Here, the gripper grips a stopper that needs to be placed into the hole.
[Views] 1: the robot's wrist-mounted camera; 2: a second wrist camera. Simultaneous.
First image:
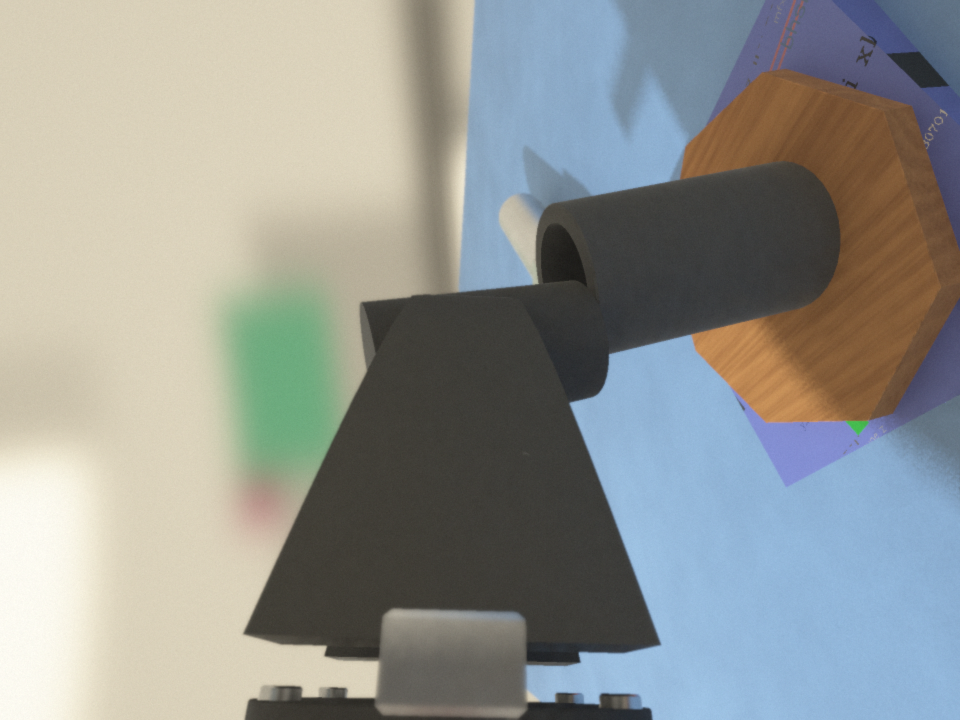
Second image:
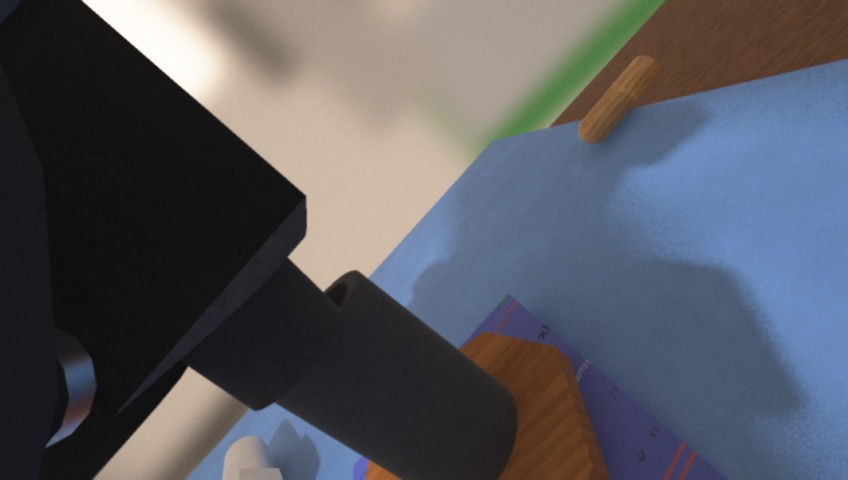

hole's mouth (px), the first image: [562, 284]
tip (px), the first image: [578, 339]
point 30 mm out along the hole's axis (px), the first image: [430, 312]
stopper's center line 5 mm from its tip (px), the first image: [557, 343]
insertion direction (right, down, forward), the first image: [0.96, -0.22, 0.17]
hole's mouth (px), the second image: [310, 327]
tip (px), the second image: [297, 354]
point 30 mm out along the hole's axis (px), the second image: [198, 249]
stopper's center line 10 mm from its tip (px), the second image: [259, 323]
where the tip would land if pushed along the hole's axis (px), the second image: [303, 358]
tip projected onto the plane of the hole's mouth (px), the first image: [585, 338]

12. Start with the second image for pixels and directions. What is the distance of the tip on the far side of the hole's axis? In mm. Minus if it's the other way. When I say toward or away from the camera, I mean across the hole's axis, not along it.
-12

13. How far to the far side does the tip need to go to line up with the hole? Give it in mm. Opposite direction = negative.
+12

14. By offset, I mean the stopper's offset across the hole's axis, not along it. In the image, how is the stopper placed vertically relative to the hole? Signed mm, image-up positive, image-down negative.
-6 mm

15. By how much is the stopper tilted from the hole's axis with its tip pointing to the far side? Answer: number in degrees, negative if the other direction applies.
+2.0

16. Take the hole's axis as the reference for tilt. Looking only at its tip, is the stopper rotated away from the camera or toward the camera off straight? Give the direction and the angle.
Away from the camera, 2.0°
